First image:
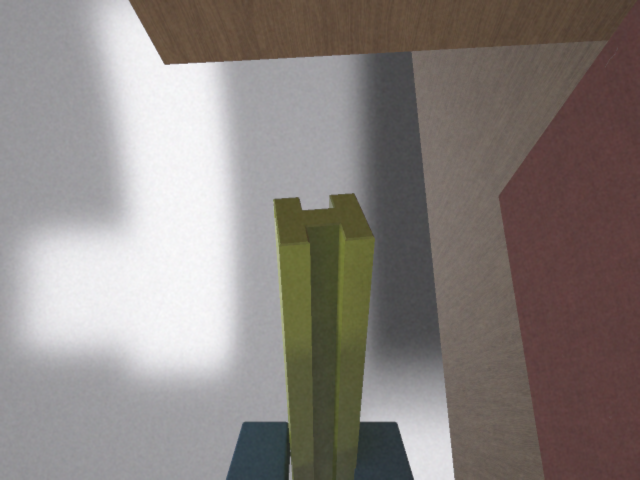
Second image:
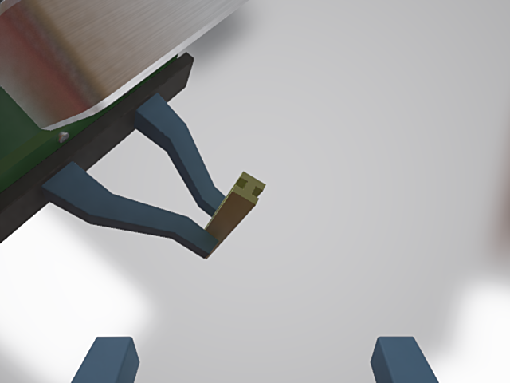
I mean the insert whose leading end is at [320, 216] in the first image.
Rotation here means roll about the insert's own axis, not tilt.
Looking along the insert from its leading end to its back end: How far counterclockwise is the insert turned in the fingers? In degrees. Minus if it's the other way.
8
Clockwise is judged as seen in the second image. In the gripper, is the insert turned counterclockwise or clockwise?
Counterclockwise
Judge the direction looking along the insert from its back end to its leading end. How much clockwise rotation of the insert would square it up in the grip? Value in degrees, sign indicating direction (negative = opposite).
-8
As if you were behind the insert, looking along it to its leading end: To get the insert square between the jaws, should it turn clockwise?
No
